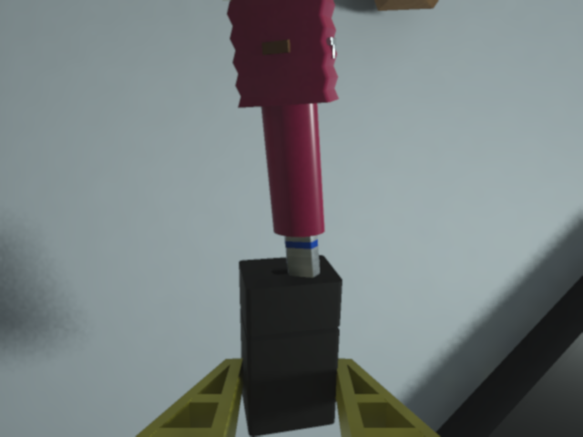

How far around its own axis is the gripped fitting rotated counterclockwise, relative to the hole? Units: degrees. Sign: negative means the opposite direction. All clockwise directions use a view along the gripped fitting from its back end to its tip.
-31

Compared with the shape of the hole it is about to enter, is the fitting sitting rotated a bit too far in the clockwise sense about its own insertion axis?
Yes

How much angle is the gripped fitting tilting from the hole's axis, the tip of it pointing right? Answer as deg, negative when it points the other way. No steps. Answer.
5

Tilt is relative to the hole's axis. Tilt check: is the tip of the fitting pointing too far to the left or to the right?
right

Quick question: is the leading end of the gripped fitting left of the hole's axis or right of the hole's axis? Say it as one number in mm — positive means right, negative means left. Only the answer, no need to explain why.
2.9

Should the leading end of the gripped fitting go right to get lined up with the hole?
no

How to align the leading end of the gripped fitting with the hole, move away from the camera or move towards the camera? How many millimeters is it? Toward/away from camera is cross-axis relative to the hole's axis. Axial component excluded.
away, 4.9 mm

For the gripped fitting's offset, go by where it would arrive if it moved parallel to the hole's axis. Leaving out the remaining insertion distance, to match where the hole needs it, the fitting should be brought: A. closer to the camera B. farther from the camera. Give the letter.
B

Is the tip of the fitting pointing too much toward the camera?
No

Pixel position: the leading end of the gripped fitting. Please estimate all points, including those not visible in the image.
(302, 274)

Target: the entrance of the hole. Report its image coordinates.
(288, 270)

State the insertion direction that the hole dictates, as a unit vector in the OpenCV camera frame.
[-0.01, 0.95, 0.30]

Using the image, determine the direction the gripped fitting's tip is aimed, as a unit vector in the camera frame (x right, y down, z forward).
[0.08, 0.94, 0.33]

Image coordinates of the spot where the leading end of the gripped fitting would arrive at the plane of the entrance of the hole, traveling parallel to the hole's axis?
(302, 280)
